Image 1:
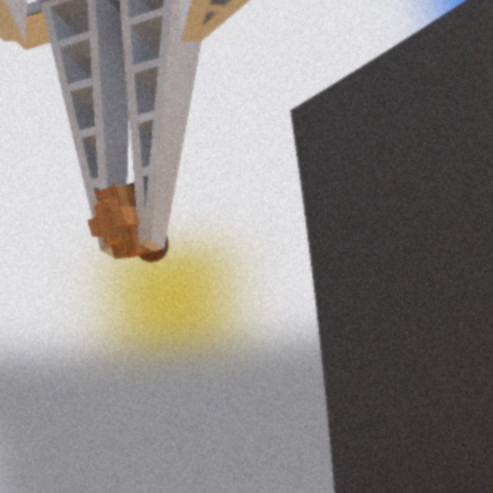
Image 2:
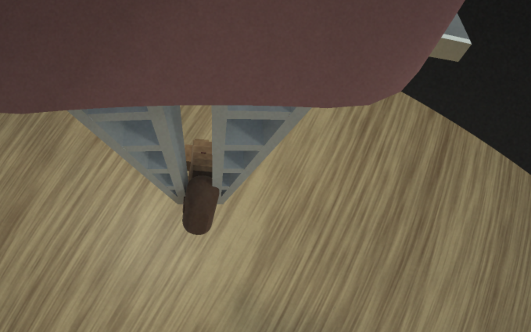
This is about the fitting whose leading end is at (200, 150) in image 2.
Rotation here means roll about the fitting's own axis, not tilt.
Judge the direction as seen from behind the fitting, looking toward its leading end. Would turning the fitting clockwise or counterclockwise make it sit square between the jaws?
counterclockwise

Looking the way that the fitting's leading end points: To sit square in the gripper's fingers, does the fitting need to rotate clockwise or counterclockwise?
counterclockwise

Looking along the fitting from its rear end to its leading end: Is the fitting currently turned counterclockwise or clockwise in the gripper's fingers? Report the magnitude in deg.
8.3° clockwise
